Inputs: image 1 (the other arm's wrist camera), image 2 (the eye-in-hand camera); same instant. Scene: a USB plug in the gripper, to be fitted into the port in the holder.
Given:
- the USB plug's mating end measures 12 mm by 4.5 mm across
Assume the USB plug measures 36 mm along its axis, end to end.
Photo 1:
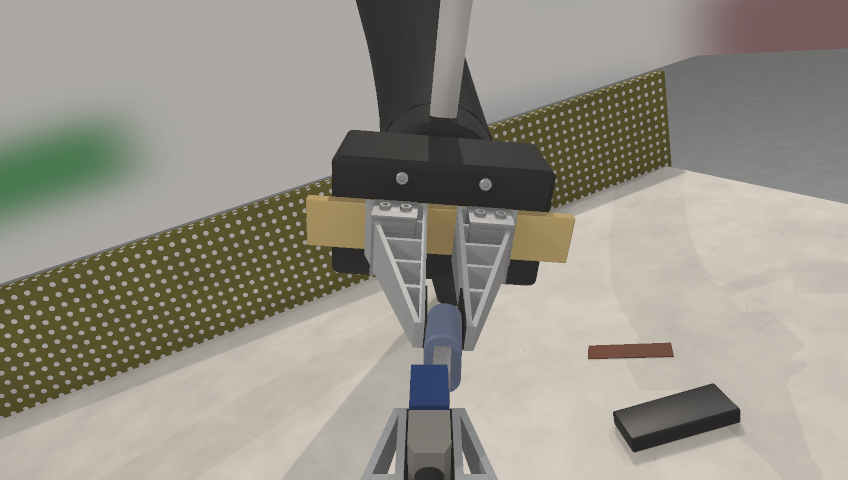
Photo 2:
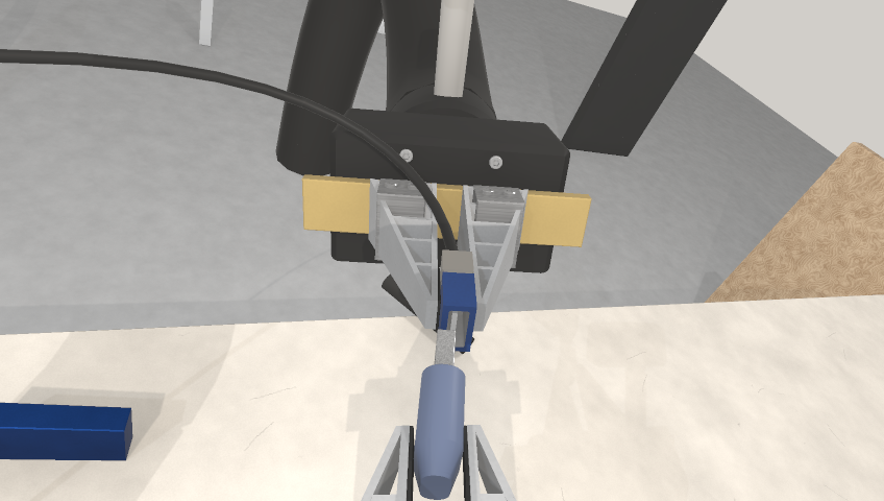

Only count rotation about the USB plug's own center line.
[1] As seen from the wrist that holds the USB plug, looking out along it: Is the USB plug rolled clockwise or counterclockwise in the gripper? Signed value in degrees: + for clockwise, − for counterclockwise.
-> 3.8

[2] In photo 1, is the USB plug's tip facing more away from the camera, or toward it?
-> toward
